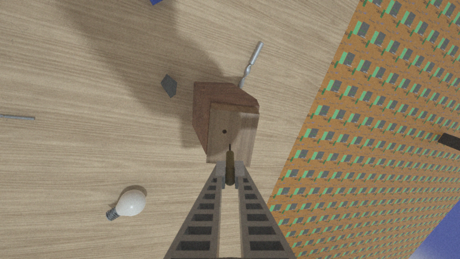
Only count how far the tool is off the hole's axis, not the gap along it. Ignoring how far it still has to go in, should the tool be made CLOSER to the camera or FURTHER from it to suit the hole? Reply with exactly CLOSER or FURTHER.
CLOSER
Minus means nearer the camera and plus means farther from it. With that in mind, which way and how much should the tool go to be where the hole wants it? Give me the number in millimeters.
-7.7 mm
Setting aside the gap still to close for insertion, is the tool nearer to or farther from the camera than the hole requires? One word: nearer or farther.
farther
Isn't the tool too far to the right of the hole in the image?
Yes
